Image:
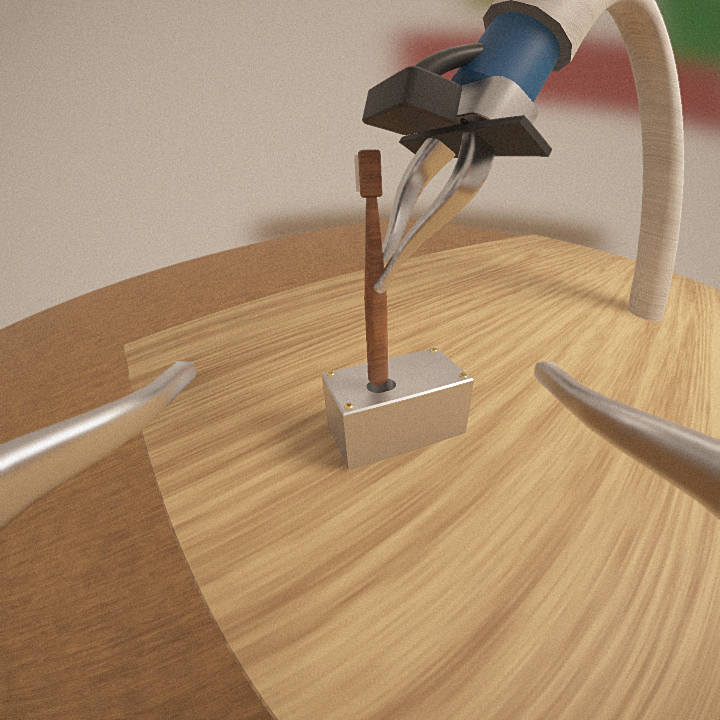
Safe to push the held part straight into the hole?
Yes. It's lined up and straight, so guide it straight in.

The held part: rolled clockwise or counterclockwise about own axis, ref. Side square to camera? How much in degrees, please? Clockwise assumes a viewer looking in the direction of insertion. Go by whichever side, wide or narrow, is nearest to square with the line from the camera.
21.4° counterclockwise

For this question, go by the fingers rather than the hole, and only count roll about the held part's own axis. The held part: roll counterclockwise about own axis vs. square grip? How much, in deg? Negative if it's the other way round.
0.0
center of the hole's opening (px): (381, 385)
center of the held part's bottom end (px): (378, 382)
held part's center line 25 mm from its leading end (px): (377, 348)
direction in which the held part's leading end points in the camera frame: [0.05, 0.87, 0.49]
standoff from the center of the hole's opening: 2.6 mm
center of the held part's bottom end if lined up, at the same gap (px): (381, 382)
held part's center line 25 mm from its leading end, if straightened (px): (377, 348)
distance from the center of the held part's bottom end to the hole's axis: 2.0 mm
